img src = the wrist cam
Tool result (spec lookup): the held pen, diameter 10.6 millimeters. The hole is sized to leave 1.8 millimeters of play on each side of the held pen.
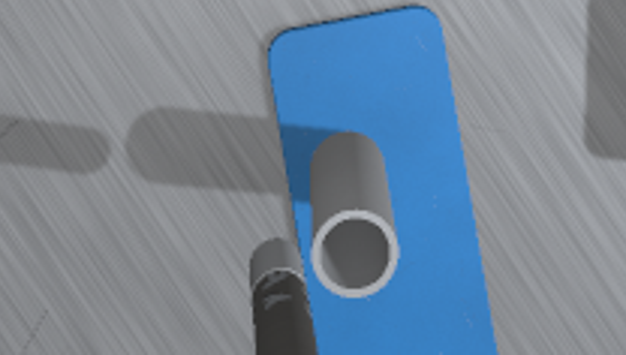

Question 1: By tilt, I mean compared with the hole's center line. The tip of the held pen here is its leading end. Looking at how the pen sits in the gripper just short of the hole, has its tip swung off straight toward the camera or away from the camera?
Its tip has swung 2° away from the camera.

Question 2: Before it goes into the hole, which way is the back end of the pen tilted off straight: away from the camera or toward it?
The back end is tilted 2° toward the camera.

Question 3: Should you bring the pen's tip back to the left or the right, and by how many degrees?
The right, 5°

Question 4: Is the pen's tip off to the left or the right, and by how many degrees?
The left, 5°

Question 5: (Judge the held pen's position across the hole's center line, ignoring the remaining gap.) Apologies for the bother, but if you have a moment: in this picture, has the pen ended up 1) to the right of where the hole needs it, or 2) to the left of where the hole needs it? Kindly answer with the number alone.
2
